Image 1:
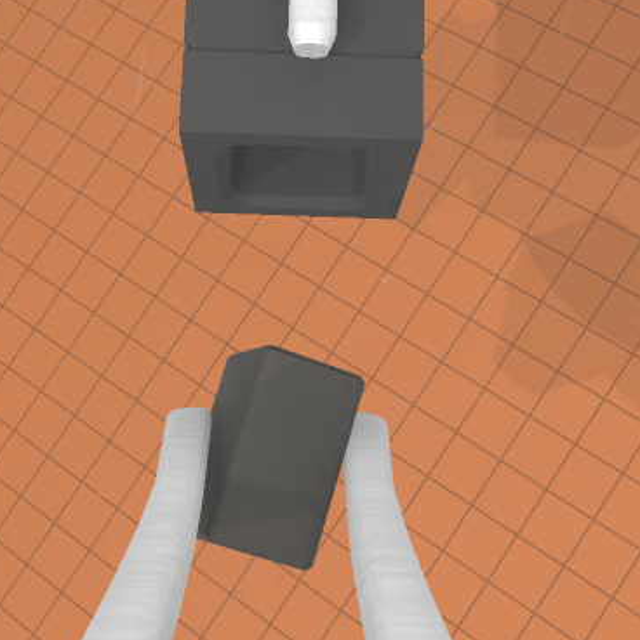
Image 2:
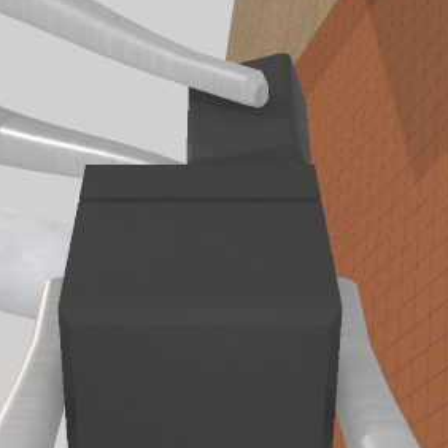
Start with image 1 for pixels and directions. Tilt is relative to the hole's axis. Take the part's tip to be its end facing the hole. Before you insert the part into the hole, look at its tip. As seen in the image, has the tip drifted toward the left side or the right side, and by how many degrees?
The right side, 15 degrees
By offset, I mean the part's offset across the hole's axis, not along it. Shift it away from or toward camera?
Toward
